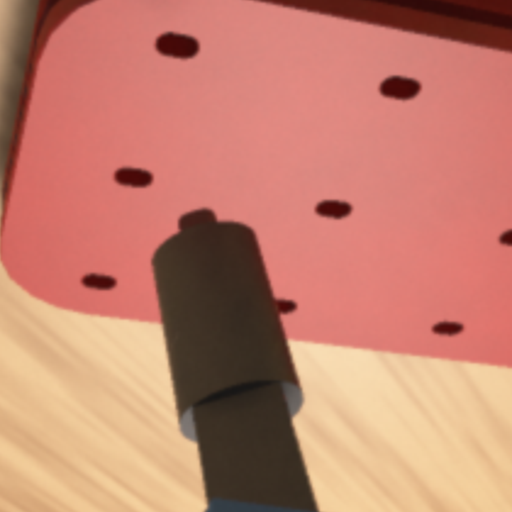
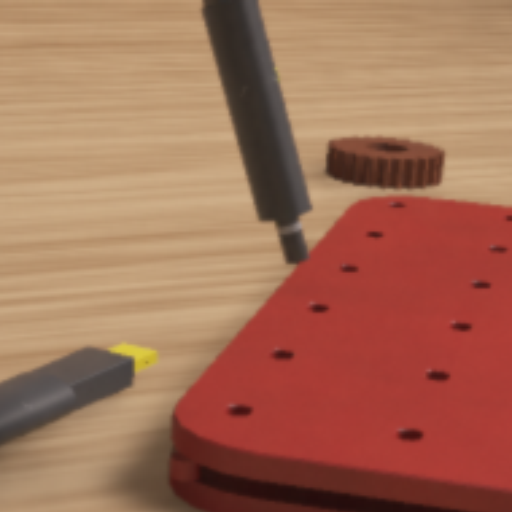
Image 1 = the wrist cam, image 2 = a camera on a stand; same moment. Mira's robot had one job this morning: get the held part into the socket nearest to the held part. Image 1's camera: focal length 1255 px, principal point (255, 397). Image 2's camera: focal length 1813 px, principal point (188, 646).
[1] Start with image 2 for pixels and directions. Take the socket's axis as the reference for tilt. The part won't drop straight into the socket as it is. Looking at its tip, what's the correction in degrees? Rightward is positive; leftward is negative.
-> -20°

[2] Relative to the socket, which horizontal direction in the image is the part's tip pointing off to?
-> Right

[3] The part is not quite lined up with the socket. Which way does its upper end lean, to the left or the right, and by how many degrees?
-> To the left, 20°

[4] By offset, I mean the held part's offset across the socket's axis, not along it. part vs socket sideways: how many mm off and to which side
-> 7.7 mm, right

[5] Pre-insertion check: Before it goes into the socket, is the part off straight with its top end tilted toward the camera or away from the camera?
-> Its top end is tilted 4° away from the camera.

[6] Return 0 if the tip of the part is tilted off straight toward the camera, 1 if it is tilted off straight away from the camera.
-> 0

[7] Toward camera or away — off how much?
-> 2.5 mm away from the camera.
